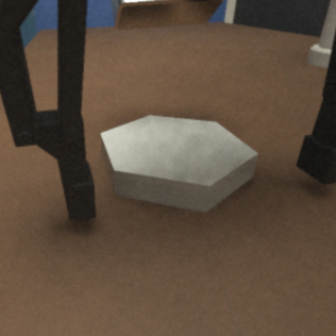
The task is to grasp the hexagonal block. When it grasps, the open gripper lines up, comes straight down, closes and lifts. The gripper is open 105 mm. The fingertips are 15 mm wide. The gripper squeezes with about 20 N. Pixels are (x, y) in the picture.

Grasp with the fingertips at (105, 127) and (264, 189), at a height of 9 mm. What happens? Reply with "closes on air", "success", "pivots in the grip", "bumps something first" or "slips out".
success
